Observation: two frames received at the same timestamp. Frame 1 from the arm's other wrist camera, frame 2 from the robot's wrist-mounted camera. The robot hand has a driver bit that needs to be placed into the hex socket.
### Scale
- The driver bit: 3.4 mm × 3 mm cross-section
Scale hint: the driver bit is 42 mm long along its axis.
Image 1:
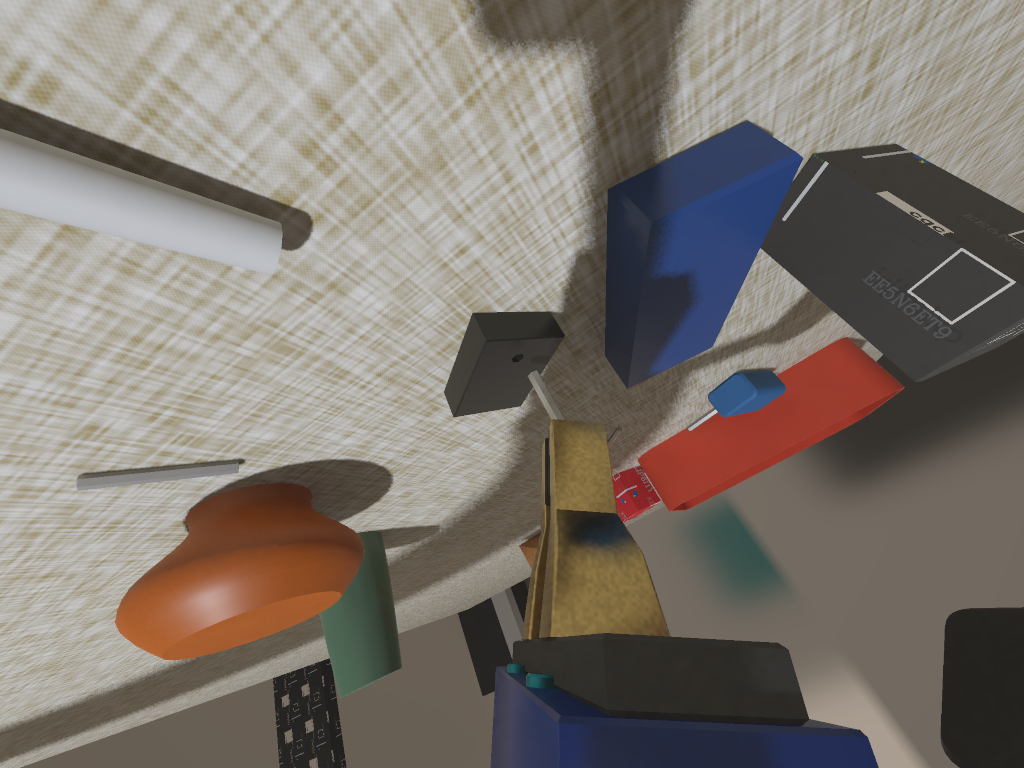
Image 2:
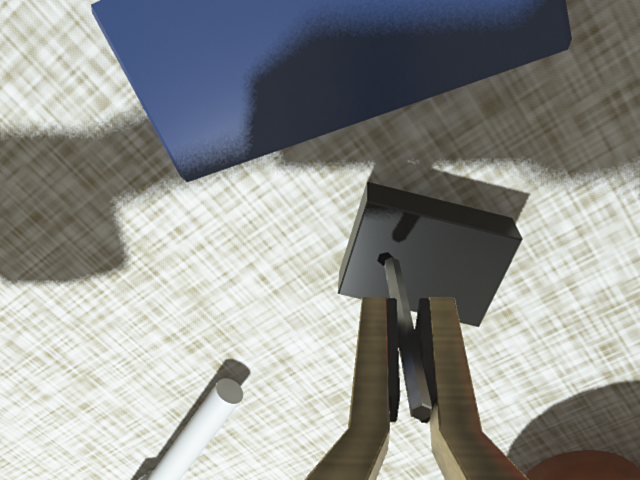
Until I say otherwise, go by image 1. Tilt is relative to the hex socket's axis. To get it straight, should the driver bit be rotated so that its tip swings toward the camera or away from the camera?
Away from the camera
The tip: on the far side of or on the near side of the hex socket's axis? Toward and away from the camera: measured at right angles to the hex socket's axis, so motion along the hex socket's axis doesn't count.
Far side
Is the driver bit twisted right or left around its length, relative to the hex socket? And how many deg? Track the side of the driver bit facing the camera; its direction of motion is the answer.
16° left
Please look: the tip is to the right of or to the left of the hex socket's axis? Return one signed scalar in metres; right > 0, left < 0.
0.0016
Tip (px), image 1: (532,373)
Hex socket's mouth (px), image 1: (517,358)
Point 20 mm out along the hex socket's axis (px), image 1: (549,417)
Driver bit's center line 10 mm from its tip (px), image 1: (549,403)
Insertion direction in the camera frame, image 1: [-0.39, -0.78, 0.49]
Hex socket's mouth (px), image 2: (385,259)
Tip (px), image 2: (391,263)
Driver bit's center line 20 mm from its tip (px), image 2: (402,320)
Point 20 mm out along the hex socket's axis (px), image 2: (388,314)
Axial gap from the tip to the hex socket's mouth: 0.0055 m
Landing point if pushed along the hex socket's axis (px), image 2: (390,250)
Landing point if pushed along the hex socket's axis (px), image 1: (524,358)
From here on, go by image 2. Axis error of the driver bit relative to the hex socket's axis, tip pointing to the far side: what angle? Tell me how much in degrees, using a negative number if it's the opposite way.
2
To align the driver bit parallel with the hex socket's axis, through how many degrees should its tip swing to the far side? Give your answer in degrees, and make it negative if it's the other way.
-2
